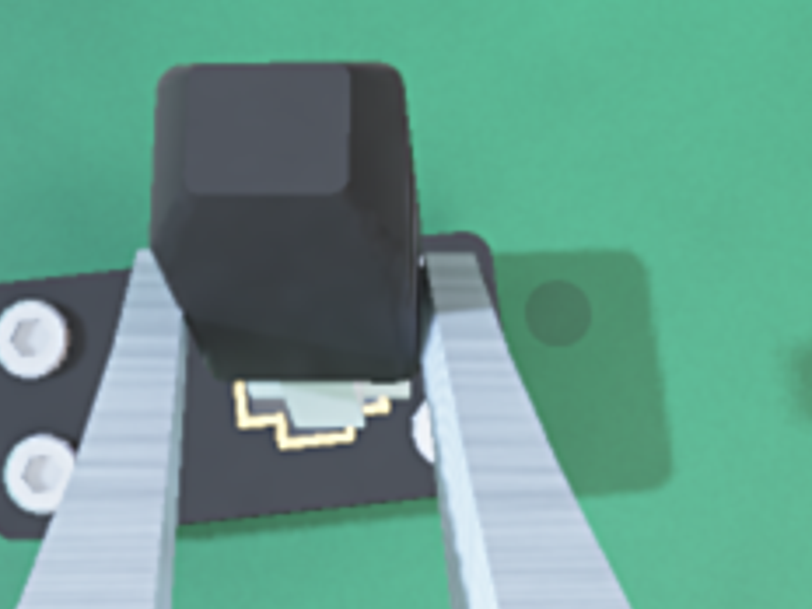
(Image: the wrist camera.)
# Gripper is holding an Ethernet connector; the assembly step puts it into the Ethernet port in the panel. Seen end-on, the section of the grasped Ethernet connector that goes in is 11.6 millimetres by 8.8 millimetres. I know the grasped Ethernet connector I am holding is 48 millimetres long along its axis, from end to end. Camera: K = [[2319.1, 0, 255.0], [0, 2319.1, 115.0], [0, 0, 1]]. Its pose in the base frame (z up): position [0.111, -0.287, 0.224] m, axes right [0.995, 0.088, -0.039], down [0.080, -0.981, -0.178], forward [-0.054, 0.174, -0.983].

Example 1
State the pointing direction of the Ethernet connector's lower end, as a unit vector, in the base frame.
[0.08, -0.18, -0.98]
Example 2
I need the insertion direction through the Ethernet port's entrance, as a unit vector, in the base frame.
[0.00, 0.00, -1.00]
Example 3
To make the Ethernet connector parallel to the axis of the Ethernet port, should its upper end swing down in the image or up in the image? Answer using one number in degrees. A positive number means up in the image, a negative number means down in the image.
-10
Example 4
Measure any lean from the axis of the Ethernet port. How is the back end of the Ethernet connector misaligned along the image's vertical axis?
Tilted up
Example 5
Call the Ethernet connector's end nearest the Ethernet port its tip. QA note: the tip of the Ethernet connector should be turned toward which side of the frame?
Left
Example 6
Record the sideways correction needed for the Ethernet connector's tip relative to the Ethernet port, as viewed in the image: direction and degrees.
Left, 4°
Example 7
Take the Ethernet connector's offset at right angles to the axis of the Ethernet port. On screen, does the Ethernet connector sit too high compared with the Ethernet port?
No
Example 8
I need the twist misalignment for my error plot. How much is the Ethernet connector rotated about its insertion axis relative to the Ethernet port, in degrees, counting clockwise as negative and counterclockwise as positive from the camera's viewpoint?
-7°
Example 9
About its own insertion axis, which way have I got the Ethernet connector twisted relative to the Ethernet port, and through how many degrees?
Clockwise, through 7 degrees.
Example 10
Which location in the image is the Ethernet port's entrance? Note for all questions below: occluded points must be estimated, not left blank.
(309, 372)
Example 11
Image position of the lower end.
(331, 353)
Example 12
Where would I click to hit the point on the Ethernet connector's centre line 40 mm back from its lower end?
(280, 174)
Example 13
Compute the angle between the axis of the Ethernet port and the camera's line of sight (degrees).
4°
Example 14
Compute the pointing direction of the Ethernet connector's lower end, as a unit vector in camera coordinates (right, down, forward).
[0.10, 0.35, 0.93]
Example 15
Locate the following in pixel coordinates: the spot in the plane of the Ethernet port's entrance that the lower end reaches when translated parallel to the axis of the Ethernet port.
(334, 384)
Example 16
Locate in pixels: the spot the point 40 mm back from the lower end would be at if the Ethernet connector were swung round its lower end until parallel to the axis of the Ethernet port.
(326, 299)
